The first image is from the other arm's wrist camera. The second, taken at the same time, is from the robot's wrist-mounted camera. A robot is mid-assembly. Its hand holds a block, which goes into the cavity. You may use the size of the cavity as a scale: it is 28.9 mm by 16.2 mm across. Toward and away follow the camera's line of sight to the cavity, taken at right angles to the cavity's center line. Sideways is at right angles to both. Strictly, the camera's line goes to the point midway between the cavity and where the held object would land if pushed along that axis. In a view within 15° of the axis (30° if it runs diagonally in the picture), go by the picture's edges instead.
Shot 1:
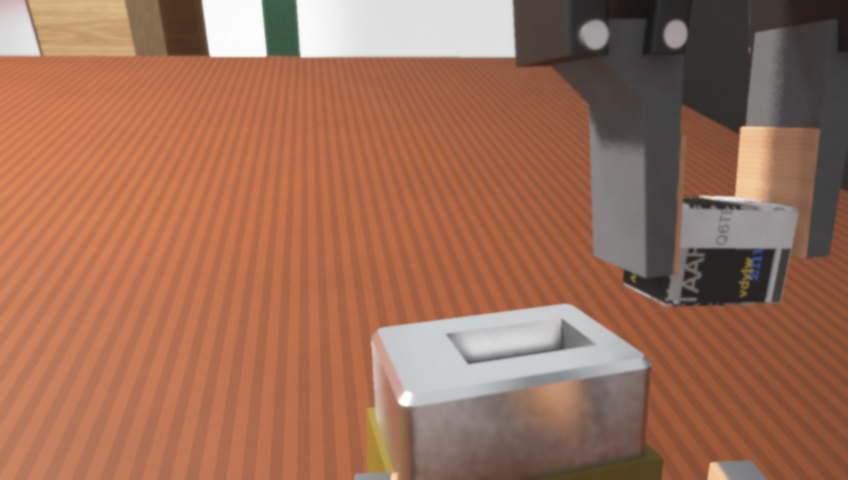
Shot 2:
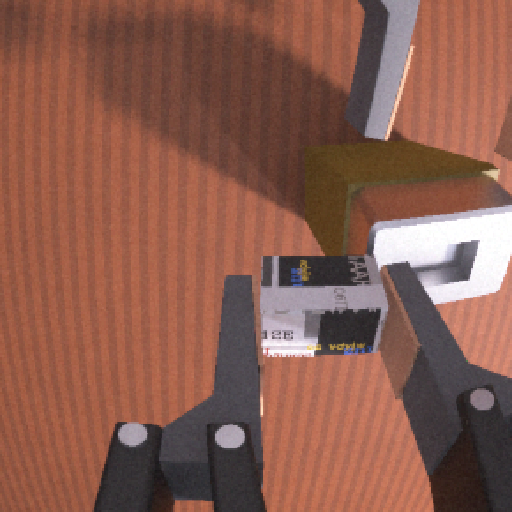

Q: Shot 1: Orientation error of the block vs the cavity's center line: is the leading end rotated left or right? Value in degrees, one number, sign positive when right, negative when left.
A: -4.6
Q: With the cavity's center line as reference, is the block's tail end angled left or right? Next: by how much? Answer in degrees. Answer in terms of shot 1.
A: right, 4.6°
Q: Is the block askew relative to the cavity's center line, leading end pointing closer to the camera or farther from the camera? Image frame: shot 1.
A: closer
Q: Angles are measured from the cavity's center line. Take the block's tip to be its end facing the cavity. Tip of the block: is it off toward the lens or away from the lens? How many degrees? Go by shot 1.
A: Toward the lens, 3.7°
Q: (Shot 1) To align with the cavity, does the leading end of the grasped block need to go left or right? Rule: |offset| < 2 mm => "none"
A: left
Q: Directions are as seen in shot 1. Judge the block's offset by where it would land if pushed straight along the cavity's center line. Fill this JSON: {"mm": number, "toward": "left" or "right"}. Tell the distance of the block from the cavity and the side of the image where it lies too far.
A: {"mm": 37.0, "toward": "right"}
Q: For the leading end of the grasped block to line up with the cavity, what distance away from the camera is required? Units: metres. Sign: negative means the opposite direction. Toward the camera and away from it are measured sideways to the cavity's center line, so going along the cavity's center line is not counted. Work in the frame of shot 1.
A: -0.0137
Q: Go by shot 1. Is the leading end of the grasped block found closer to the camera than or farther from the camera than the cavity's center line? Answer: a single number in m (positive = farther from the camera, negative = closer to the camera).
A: +0.0137
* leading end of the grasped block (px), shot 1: (698, 294)
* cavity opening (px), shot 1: (518, 339)
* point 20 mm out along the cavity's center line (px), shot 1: (519, 251)
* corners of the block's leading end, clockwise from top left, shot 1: (626, 286), (725, 284), (774, 304), (666, 306)
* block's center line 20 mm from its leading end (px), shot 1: (714, 204)
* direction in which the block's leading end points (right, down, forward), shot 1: [-0.07, 0.98, 0.21]
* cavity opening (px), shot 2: (434, 266)
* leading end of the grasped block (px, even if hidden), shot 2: (317, 277)
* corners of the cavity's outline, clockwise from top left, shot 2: (394, 251), (480, 238), (469, 280), (386, 293)
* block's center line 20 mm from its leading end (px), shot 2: (321, 333)
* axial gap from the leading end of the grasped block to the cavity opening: 0.0084 m
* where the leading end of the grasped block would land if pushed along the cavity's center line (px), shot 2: (312, 258)
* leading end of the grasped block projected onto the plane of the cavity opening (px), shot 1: (695, 330)
